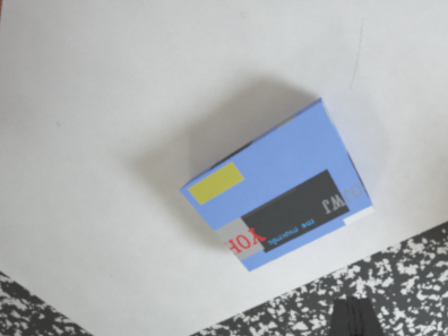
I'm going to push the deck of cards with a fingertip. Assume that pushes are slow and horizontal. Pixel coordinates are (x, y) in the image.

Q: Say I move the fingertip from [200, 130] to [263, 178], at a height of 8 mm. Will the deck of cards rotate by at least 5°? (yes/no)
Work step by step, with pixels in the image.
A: In the image, it goes mostly right.
The center of mass is at [281, 194].
The push's line passes through the center of mass.
Pushing right, through the center of mass, slides it with almost no turn.
Answer: no
